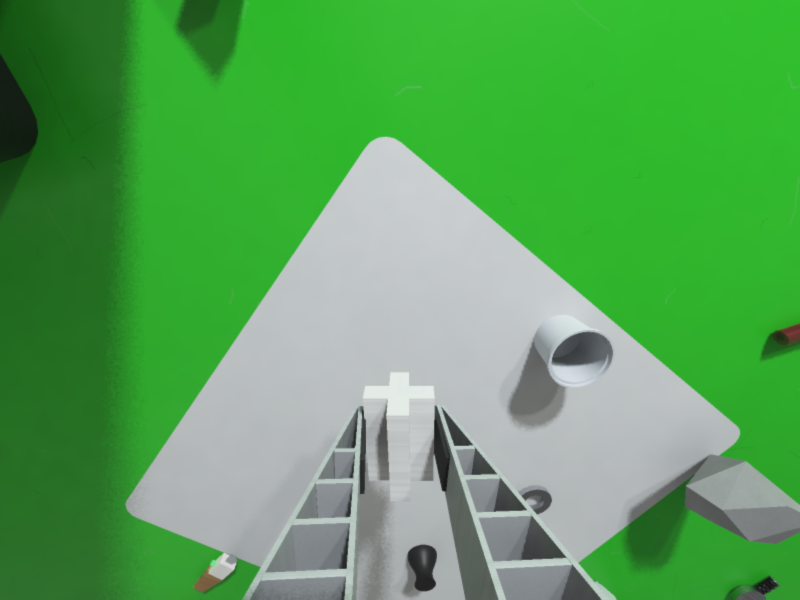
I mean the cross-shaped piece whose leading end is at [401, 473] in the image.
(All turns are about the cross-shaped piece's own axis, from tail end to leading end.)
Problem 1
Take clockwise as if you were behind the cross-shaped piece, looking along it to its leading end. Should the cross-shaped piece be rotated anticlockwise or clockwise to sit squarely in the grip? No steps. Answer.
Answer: Anticlockwise

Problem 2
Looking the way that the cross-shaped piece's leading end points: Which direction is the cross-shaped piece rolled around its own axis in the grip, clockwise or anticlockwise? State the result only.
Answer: Clockwise
